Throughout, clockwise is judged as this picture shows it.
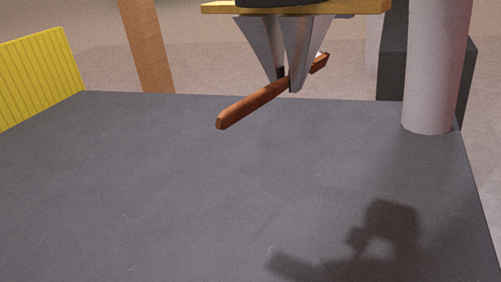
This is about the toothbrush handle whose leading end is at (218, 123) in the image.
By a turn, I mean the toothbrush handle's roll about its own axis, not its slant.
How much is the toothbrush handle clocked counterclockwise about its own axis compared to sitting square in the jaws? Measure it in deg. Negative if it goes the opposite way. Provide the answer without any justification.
-23.0
